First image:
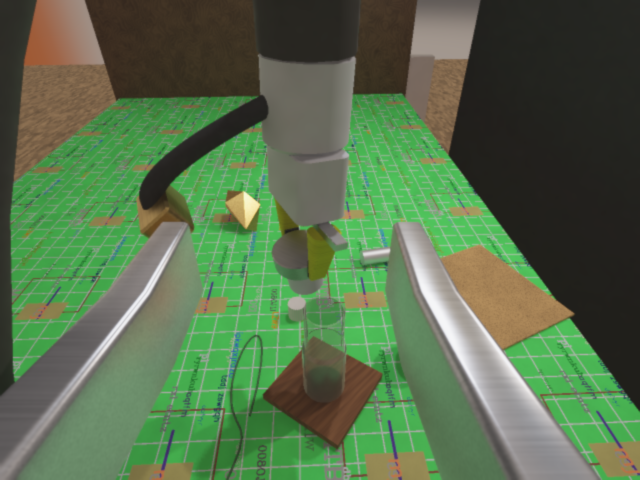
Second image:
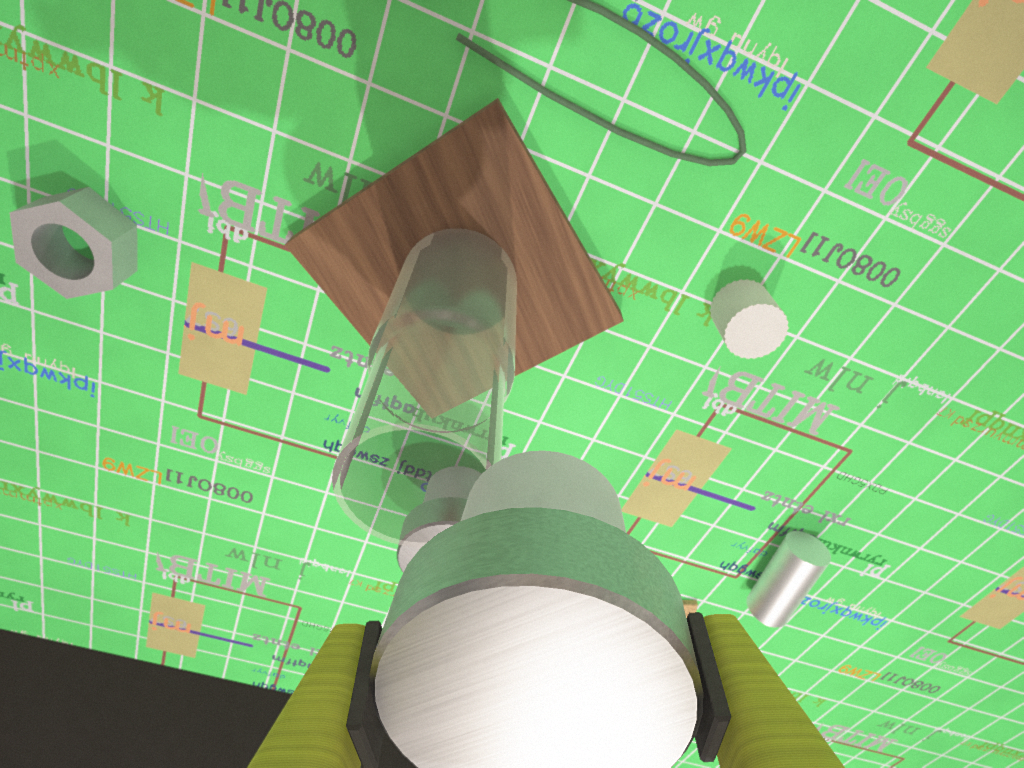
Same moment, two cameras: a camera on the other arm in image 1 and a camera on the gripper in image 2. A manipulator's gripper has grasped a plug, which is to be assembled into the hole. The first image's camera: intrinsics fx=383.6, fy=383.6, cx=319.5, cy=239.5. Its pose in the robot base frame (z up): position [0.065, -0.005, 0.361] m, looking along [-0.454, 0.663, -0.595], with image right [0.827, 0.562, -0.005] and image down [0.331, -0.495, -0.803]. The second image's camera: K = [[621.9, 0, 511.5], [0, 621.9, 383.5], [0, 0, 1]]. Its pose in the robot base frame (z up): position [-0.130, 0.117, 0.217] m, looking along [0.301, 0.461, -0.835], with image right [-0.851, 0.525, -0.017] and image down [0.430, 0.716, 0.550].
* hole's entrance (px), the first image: [324, 310]
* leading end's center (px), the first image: [306, 281]
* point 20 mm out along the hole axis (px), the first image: [324, 293]
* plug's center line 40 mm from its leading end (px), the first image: [299, 249]
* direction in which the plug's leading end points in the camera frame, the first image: [0.12, 0.72, 0.68]
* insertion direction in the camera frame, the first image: [0.00, 0.80, 0.60]
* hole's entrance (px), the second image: [416, 489]
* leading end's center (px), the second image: [543, 517]
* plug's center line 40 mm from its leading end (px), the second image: [533, 694]
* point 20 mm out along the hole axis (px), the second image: [400, 562]
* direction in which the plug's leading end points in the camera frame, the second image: [0.08, -0.42, 0.91]
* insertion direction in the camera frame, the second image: [0.02, -0.55, 0.83]
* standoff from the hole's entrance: 12.8 mm
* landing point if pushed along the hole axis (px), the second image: [541, 473]
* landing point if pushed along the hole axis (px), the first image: [306, 291]
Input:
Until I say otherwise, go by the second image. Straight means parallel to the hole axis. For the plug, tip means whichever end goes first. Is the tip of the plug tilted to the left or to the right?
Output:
The tip is tilted to the right.
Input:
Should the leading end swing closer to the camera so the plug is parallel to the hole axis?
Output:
yes
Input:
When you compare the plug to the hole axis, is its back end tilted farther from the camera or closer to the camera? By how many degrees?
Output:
closer, 8°
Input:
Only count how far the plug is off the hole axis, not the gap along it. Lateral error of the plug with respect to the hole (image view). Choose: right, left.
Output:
Right
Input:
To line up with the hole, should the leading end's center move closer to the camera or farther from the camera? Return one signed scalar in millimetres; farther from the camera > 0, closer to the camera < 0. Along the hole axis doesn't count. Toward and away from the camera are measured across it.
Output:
7.7
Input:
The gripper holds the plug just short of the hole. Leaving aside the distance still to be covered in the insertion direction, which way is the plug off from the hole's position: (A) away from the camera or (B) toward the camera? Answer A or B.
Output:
B
